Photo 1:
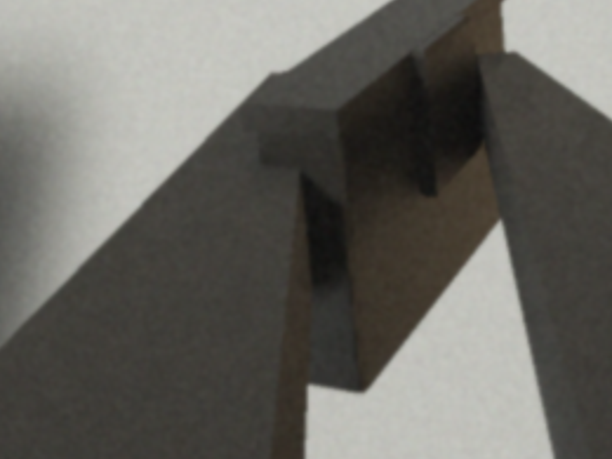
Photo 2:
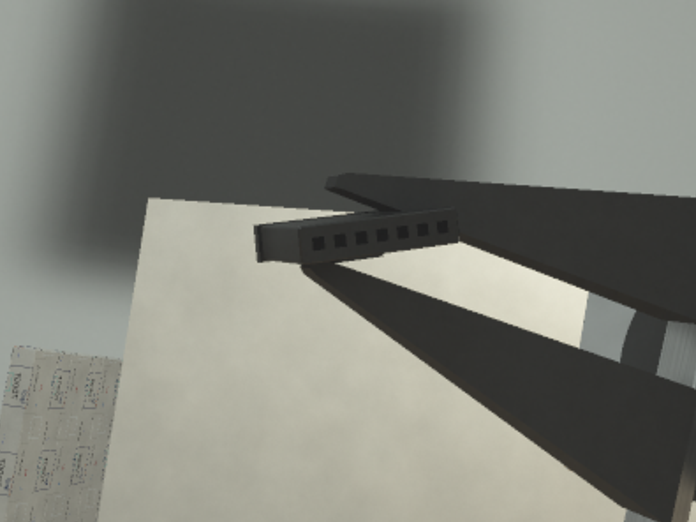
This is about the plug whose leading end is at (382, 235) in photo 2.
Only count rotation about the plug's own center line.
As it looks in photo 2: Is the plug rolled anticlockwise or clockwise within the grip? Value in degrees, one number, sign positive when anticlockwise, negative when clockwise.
25
